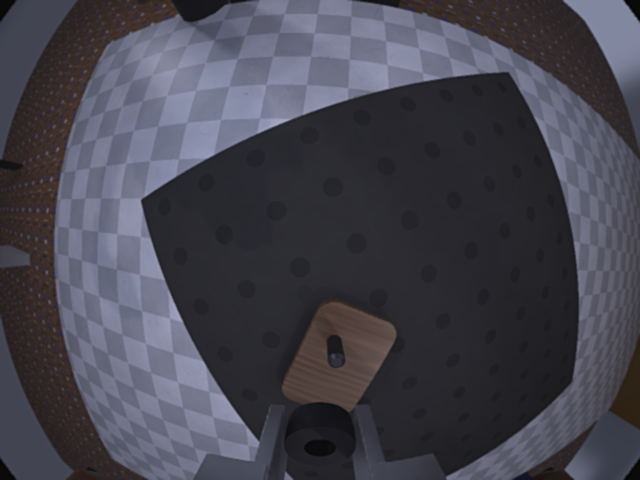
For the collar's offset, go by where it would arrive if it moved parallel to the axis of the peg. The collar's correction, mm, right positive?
8 mm
